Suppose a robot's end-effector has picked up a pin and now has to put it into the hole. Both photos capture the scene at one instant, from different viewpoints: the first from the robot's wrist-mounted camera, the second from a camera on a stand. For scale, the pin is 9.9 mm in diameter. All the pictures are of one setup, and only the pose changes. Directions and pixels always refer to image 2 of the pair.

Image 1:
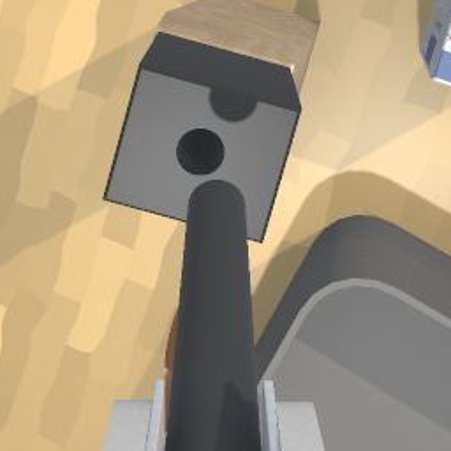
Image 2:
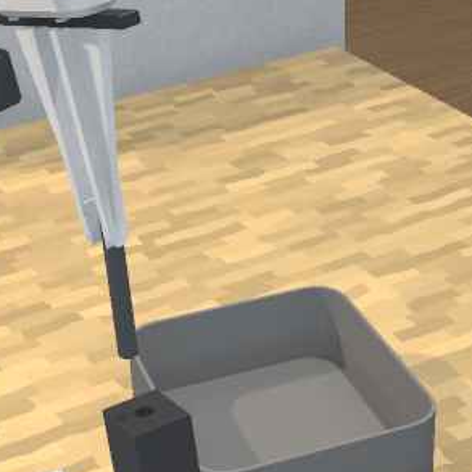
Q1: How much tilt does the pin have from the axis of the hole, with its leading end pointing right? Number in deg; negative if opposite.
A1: -2
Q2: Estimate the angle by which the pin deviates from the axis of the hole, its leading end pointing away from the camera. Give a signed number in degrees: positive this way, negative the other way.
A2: -3
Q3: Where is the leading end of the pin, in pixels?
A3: x=128, y=355

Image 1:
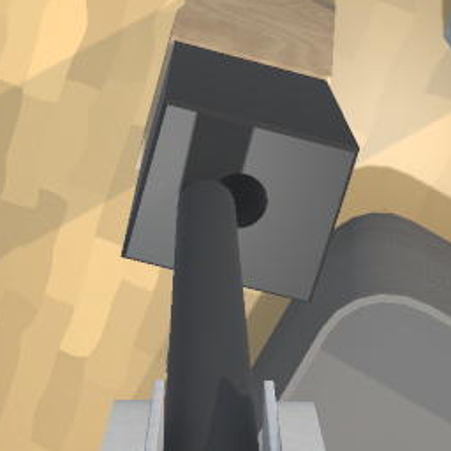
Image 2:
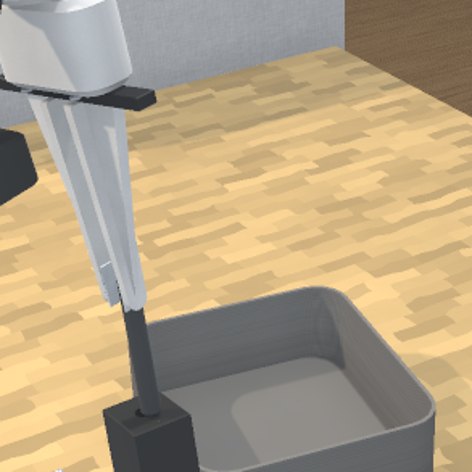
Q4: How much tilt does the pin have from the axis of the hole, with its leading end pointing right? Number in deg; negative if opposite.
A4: 1
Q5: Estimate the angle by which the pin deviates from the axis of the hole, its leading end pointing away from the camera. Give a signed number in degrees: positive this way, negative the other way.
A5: -1
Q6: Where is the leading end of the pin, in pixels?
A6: x=151, y=411
